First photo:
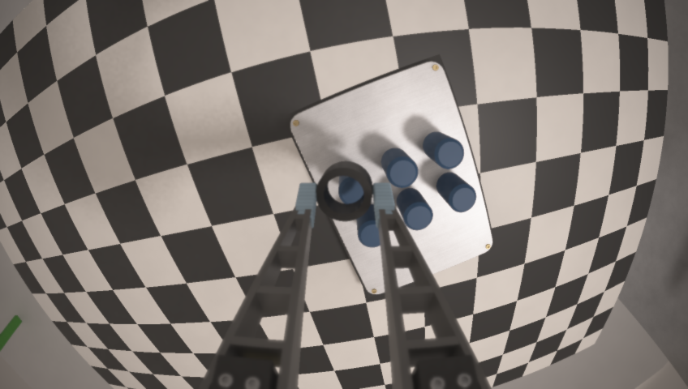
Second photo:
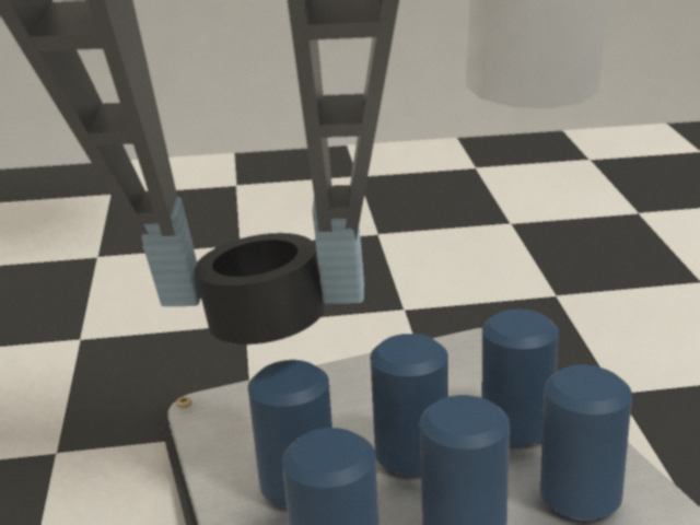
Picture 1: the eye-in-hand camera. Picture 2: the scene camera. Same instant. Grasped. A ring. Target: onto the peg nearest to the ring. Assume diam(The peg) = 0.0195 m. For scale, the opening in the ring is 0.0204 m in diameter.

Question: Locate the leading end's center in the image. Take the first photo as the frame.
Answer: (346, 186)
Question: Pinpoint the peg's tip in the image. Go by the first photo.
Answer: (354, 192)
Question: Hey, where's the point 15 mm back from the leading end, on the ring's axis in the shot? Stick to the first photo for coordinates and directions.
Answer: (343, 195)
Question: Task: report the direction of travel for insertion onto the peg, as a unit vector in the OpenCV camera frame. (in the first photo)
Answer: [0.00, -0.33, 0.94]
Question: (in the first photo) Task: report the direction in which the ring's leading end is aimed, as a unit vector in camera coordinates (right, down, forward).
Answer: [0.10, -0.33, 0.94]
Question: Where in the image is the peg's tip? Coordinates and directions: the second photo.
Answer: (287, 376)
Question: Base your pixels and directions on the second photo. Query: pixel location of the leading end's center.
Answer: (267, 314)
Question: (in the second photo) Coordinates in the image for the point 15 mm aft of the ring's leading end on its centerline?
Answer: (255, 258)
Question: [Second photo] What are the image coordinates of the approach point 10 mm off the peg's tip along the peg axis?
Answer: (284, 339)
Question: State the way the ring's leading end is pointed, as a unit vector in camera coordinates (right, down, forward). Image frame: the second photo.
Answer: [0.15, 0.90, 0.40]
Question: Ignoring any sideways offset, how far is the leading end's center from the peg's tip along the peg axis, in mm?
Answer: 12.6 mm
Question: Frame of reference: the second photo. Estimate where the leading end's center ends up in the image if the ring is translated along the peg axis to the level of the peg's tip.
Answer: (272, 359)
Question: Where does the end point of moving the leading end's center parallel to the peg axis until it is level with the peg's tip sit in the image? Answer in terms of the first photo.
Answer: (346, 180)
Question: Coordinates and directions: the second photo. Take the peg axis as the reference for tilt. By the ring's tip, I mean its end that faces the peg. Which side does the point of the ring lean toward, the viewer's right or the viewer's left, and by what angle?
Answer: The viewer's right, 6°
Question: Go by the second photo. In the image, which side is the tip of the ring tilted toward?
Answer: Right
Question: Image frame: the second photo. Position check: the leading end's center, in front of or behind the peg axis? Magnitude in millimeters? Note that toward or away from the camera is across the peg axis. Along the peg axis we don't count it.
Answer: Behind, 8.5 mm
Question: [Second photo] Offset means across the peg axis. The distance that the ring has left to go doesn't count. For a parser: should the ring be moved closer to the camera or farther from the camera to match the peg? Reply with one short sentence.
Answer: It should be moved closer to the camera.
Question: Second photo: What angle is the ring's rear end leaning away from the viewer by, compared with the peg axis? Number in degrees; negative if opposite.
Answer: 1
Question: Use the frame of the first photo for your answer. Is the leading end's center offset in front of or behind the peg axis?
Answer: In front
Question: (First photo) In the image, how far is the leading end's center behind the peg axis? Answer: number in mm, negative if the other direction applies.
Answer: -8.0
